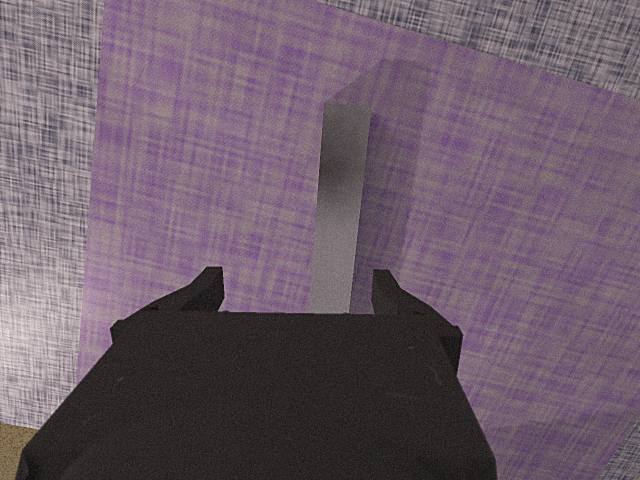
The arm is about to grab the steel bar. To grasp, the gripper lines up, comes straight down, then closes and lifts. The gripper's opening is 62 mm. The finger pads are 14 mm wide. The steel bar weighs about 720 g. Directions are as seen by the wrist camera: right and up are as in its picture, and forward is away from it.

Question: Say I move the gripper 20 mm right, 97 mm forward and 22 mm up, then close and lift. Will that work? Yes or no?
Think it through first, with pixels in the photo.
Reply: Open fingertips: (289, 233) and (383, 235)
Their height above the table: 9 mm
Way in: clear.
The fingers overlap it by 12 mm from their tips.
Width at the pads: 27 mm
Once gripped, the pads press on it head-on.
Weight: about 720 g
Center of mass: (334, 236), 1 mm horizontally from the middle of where it's gripped
The pads can hold that.
Answer: Yes

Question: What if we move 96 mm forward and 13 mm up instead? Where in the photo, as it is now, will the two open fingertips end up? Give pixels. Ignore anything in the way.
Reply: (258, 246) and (353, 248)

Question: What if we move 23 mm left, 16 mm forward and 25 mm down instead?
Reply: (182, 333) and (318, 335)
